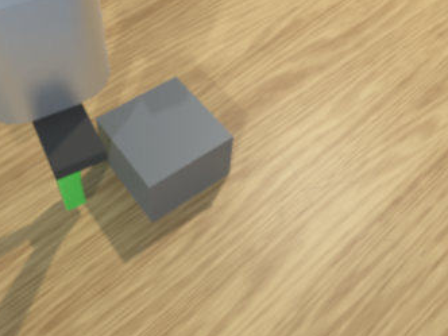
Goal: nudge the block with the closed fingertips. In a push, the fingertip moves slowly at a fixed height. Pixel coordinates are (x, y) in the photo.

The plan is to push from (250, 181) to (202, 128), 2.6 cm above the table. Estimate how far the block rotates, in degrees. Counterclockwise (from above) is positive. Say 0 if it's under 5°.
28
